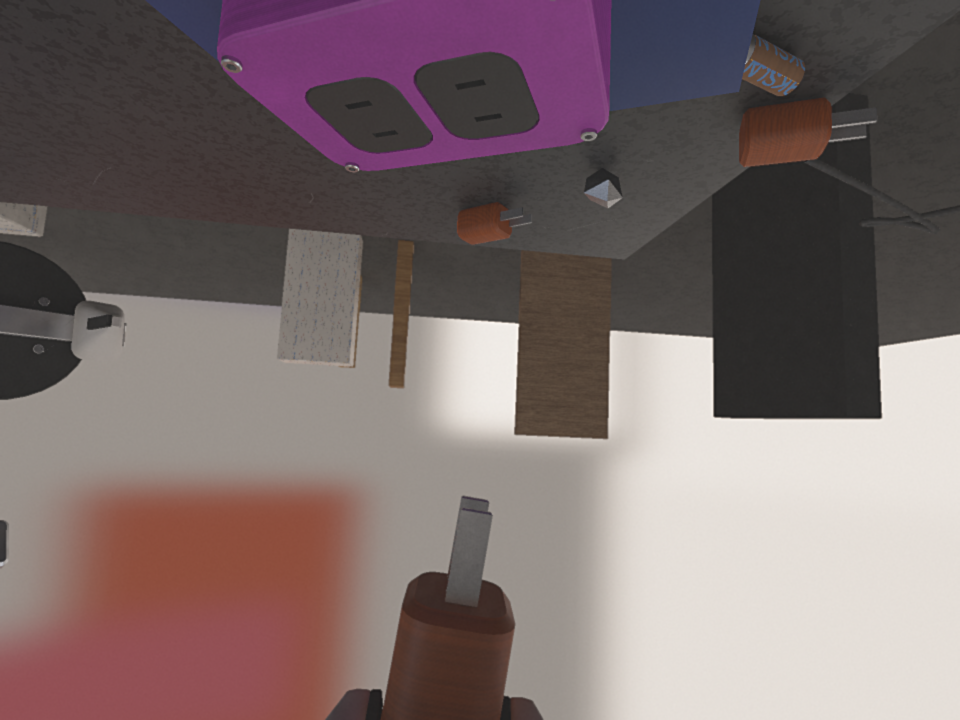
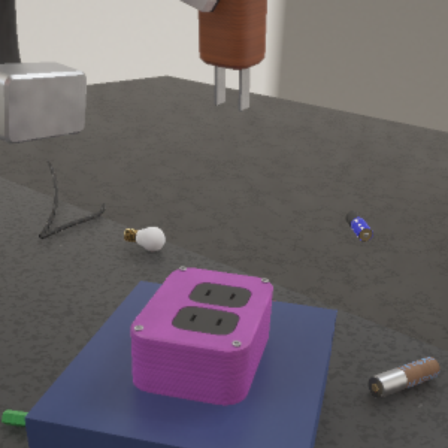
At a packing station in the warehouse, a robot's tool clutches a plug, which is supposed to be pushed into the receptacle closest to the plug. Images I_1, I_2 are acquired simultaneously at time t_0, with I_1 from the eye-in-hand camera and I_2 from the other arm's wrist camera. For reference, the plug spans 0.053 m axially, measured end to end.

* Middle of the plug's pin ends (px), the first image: (476, 503)
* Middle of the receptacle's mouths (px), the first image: (479, 101)
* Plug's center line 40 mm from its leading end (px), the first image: (441, 702)
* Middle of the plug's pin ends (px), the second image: (231, 106)
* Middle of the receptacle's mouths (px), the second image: (220, 294)
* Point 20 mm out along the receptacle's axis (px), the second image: (222, 258)
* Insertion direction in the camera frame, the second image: [-0.06, 0.85, 0.53]
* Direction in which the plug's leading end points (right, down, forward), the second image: [-0.01, 0.78, 0.63]
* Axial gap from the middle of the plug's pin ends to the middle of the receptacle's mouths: 90.4 mm
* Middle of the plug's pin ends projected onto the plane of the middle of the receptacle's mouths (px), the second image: (223, 291)
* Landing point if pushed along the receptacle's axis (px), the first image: (495, 100)

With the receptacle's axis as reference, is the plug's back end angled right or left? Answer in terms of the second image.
Left

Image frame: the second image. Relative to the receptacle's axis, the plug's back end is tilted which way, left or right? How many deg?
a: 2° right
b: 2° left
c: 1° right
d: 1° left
b

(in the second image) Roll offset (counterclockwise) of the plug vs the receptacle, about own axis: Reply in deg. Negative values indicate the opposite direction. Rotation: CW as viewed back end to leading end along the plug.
-21

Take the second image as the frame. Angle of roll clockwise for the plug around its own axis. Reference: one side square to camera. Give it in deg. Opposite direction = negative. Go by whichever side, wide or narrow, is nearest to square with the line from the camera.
+35

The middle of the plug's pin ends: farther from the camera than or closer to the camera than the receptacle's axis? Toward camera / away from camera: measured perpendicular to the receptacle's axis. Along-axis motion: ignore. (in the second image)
Farther

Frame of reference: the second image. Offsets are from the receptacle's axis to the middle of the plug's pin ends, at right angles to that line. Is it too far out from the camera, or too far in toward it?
Too far out from the camera, 3.5 mm.

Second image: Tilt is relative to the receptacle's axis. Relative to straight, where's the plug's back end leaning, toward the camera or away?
It's leaning toward the camera.

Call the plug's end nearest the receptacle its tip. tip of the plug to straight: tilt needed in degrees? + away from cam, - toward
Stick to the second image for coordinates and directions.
-7°

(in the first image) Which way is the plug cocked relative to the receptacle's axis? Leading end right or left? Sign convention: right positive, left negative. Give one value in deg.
+7

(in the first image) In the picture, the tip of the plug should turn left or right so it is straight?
left
